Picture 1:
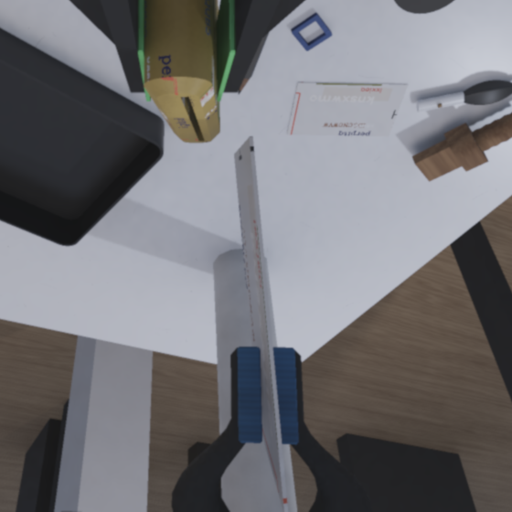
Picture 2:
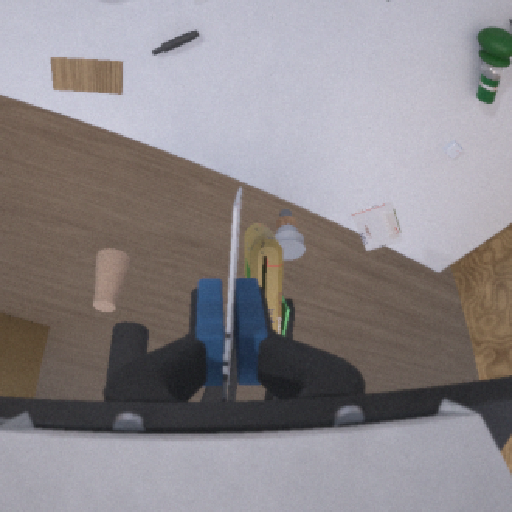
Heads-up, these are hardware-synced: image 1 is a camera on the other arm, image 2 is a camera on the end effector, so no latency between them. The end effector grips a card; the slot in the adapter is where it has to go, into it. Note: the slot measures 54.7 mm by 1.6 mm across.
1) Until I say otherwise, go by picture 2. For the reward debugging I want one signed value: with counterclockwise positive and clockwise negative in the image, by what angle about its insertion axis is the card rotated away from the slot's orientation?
-4°
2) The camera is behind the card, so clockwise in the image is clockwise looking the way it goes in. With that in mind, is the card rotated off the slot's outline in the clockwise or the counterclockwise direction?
It's rotated off in the clockwise direction.
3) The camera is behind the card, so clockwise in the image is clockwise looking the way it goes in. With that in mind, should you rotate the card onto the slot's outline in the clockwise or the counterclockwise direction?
Rotate it in the counterclockwise direction.
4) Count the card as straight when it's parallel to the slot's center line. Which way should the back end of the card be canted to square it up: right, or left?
It should be canted right.
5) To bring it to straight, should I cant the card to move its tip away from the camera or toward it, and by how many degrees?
Tip toward the camera, 5°
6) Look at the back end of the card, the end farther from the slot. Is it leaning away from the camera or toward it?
Toward it
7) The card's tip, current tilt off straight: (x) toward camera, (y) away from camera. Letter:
y
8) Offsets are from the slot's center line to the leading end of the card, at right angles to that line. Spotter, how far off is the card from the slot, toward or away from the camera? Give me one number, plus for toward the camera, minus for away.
+29.1 mm
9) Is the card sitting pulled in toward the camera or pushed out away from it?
Pulled in toward the camera, 29.1 mm.
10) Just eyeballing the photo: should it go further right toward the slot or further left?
It should go further right.
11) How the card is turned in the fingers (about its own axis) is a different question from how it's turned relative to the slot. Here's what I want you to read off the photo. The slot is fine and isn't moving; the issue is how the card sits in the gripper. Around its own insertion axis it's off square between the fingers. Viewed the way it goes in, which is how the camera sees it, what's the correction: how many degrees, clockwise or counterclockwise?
4 degrees counterclockwise
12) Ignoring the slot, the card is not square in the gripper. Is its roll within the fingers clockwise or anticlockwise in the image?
Clockwise
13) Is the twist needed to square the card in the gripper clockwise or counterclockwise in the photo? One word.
counterclockwise
